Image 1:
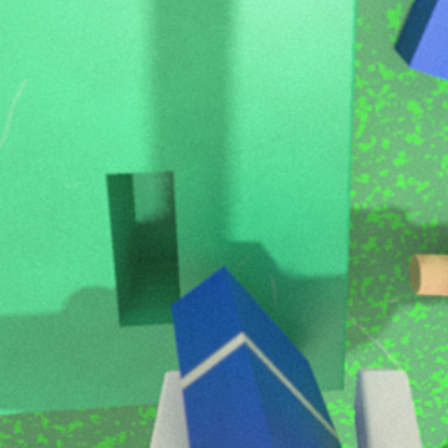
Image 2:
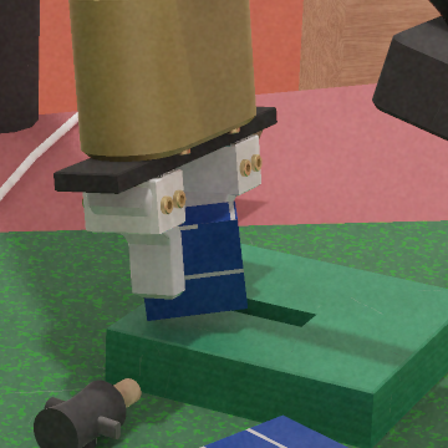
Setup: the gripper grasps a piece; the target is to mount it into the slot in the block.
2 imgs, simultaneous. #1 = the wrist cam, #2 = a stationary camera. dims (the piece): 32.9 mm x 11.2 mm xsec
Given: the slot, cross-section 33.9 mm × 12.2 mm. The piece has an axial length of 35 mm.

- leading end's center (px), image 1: (244, 335)
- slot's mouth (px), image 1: (145, 251)
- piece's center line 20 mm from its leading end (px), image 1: (275, 445)
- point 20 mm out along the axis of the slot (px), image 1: (119, 345)
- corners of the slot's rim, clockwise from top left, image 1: (105, 173), (173, 171), (182, 323), (119, 327)
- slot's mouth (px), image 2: (263, 310)
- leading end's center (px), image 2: (196, 305)
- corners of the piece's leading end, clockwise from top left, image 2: (146, 301), (245, 289), (247, 308), (147, 321)
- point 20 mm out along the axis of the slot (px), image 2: (265, 254)
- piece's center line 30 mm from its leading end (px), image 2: (186, 228)
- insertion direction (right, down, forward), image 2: [-0.06, 0.95, 0.32]
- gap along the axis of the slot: 5 mm
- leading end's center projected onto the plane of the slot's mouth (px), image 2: (196, 319)
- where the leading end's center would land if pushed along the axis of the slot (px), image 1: (245, 313)

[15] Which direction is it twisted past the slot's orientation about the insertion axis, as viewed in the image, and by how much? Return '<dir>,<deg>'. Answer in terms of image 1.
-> counterclockwise,31

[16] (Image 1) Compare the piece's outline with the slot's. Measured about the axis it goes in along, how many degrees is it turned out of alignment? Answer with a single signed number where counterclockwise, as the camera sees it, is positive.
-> +31 degrees

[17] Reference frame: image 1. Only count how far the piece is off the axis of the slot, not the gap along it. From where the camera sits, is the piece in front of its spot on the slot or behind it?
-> behind

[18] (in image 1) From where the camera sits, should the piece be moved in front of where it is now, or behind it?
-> in front

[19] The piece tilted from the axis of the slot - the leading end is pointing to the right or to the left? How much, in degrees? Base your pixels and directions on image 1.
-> left, 14 deg

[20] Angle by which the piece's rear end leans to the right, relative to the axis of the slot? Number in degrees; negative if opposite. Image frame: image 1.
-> 14

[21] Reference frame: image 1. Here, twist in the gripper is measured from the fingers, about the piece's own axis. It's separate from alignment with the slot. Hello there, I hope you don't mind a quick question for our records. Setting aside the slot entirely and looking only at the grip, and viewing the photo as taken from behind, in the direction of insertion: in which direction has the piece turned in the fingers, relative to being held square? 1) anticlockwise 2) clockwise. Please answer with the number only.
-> 1

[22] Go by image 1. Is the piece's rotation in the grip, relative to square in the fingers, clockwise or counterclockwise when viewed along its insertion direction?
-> Counterclockwise

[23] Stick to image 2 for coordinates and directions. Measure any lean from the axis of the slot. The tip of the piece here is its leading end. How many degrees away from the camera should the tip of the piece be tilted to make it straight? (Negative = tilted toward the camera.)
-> -12°

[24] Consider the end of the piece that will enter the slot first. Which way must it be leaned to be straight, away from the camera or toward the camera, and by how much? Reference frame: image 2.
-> Toward the camera, 12°
